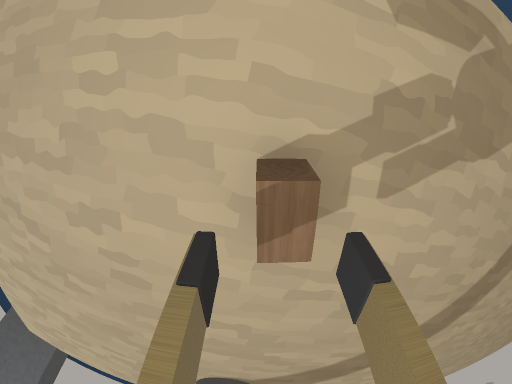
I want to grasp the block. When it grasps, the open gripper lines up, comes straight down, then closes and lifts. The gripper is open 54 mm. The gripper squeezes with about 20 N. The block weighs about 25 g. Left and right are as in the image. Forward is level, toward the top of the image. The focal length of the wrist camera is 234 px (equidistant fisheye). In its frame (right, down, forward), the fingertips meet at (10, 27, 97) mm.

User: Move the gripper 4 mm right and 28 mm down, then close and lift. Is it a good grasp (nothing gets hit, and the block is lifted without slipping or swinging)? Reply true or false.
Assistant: true
